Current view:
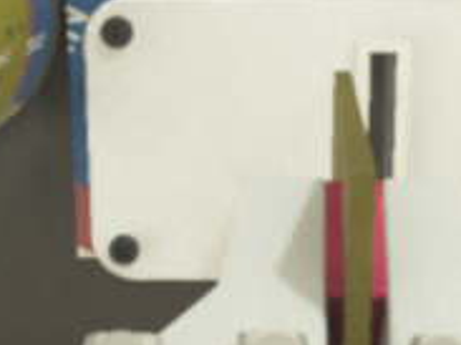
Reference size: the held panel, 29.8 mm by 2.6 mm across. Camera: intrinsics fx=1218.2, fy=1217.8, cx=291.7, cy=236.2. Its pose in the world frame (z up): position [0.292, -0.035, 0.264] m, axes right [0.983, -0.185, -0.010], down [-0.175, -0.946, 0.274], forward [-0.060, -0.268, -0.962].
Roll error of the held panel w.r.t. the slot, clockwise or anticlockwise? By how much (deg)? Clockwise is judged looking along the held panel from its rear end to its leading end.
Clockwise, 1°
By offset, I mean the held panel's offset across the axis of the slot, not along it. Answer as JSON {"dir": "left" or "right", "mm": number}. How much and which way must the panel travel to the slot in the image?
{"dir": "right", "mm": 7.2}
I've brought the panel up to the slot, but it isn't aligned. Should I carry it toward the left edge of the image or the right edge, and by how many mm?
The right edge, 7.2 mm
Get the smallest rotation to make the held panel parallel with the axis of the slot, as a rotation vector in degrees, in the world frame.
[0, 0, 0]
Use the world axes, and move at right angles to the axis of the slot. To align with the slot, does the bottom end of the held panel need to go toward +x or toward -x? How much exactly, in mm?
+x, 7.1 mm
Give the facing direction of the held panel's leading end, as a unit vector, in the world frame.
[0.00, 0.00, -1.00]
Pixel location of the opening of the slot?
(381, 148)
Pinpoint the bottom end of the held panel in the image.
(339, 166)
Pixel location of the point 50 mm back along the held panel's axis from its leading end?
(351, 263)
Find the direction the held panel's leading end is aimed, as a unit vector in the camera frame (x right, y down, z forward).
[0.01, -0.27, 0.96]
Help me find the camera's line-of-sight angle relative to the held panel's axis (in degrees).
13°
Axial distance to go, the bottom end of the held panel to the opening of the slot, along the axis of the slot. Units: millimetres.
Can't tell exactly from nearly end-on: about 1 to 22 mm. A side view would help.
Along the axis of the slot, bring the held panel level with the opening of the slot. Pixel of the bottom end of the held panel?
(337, 148)
